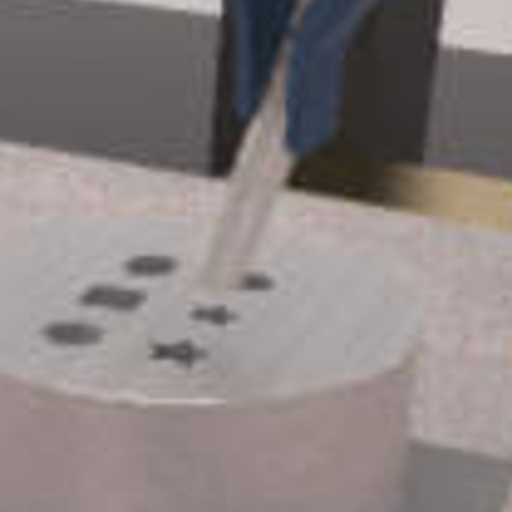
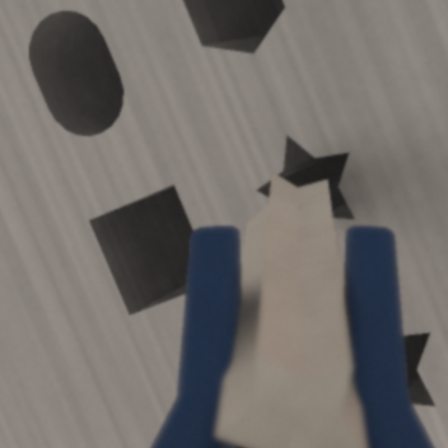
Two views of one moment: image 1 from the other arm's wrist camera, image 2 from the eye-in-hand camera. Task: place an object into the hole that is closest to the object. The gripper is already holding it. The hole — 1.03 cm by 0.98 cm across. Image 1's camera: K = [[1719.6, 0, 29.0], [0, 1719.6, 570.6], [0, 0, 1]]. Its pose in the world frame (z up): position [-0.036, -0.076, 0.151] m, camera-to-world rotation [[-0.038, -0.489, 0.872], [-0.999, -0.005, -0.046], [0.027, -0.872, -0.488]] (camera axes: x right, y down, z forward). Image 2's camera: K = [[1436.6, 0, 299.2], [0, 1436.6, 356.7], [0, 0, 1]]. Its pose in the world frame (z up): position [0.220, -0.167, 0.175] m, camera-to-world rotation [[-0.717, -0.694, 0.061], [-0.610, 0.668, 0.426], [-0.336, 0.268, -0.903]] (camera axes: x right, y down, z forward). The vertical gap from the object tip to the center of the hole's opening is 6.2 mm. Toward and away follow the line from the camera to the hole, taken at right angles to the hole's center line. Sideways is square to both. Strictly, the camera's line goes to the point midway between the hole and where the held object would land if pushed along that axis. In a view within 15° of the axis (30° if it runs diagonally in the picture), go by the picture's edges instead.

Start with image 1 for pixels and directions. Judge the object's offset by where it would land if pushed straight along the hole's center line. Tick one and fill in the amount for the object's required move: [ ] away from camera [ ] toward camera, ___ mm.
Away from camera, 1.5 mm
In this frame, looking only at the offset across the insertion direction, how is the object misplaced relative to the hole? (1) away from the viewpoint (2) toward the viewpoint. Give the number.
2
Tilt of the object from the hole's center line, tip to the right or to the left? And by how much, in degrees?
15 deg left
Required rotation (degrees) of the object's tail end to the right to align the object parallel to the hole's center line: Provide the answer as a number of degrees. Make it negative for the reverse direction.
-15
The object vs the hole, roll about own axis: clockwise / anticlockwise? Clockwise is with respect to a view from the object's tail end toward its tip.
Anticlockwise
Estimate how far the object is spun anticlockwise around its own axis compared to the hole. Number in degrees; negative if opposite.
4
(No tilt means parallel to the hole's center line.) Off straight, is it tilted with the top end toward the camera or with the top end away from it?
Top toward
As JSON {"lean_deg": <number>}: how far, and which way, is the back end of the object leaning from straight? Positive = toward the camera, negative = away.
{"lean_deg": 14}
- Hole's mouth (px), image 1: (213, 315)
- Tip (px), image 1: (214, 283)
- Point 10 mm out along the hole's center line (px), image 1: (218, 258)
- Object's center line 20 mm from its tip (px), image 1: (255, 182)
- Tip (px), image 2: (294, 213)
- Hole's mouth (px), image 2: (308, 188)
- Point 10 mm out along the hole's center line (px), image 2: (271, 206)
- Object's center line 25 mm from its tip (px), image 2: (294, 279)
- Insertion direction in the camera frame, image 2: [0.34, -0.27, 0.90]
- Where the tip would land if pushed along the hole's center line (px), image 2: (316, 201)
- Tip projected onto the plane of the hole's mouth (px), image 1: (212, 318)
